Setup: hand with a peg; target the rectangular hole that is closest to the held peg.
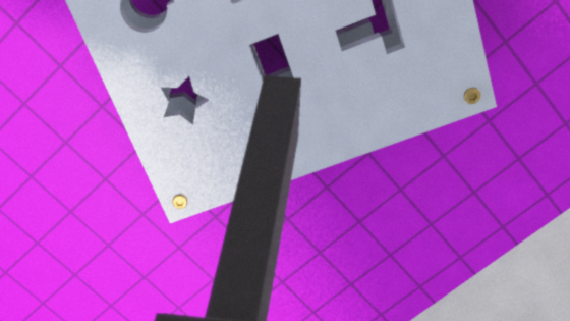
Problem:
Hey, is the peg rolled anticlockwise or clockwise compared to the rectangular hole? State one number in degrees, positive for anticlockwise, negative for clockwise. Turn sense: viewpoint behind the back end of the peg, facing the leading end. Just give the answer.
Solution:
-21

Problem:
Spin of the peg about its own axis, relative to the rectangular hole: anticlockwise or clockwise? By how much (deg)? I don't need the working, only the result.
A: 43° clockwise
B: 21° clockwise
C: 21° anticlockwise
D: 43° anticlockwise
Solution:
B

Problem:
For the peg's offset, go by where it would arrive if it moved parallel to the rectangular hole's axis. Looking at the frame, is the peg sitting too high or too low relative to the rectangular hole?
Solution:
Too high

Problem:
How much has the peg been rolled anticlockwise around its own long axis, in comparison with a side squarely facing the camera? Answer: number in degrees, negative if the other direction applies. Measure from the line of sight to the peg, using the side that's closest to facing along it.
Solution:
8

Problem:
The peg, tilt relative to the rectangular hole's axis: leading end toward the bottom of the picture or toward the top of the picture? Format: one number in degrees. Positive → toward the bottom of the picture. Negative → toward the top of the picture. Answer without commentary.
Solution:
-17

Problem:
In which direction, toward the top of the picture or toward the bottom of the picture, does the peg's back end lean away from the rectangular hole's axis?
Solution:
Down

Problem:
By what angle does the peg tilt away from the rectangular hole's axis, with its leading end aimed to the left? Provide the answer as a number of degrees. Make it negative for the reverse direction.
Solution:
-9
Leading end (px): (281, 107)
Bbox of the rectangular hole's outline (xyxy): [248, 33, 297, 98]
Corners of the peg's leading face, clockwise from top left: (263, 75), (301, 78), (298, 137), (263, 134)
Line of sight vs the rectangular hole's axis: 14°

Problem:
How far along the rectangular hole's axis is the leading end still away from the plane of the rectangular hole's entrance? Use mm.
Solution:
Hard to tell from nearly end-on: probably 27 to 49 mm. A look from the side would settle it.
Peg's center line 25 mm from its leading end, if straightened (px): (289, 148)
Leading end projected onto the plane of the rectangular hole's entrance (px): (272, 57)
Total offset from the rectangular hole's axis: 2.4 mm
